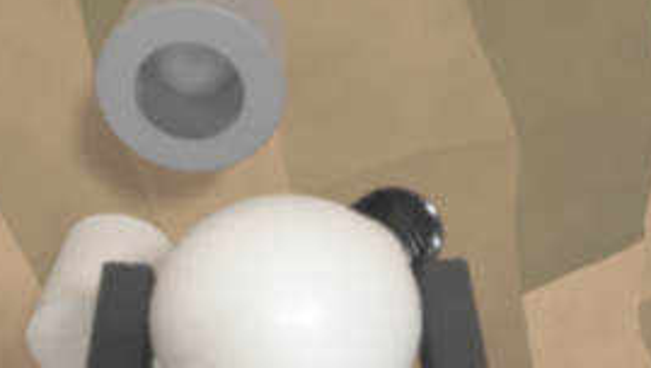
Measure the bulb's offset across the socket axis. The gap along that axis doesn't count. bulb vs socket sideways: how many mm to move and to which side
34 mm, left

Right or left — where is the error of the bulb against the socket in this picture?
Right

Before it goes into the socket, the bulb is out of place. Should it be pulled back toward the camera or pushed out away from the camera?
Pulled back

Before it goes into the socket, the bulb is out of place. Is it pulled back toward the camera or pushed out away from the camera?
Pushed out

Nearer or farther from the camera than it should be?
farther

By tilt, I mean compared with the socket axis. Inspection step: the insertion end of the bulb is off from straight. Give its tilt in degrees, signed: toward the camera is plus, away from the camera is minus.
-16°

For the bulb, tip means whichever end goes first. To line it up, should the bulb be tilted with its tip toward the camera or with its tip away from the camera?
Tilt it 16° with its tip toward the camera.

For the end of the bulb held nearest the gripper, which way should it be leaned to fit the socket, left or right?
right

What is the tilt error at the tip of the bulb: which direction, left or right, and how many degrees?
Right, 30°
